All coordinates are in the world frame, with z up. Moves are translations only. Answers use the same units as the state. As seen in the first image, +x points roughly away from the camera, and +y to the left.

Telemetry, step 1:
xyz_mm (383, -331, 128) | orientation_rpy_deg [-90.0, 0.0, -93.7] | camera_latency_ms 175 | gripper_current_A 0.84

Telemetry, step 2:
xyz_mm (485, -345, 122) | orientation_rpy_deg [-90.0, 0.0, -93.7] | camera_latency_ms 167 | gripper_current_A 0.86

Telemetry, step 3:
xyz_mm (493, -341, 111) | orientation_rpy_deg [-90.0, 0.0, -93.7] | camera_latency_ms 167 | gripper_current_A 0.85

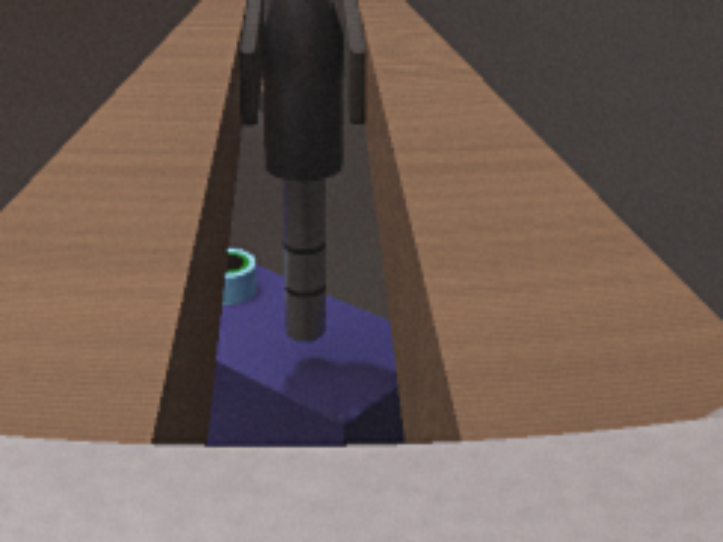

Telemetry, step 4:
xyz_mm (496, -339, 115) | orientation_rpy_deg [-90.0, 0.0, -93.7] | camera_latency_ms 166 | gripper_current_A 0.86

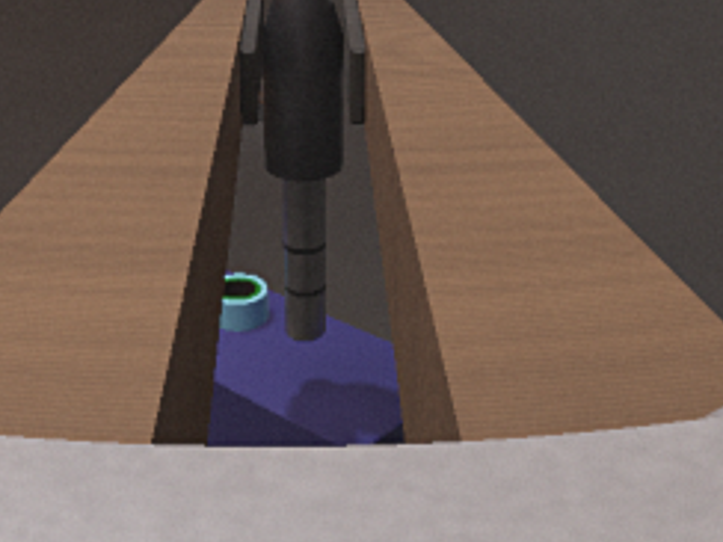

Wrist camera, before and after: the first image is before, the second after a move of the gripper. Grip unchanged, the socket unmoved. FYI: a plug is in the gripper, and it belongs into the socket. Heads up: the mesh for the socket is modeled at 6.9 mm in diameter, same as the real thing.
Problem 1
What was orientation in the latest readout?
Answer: [-90.0, 0.0, -93.7]

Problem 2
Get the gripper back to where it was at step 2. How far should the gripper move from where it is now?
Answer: (-11, -6, 7)

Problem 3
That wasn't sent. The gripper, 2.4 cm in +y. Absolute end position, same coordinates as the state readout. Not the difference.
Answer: (496, -315, 115)
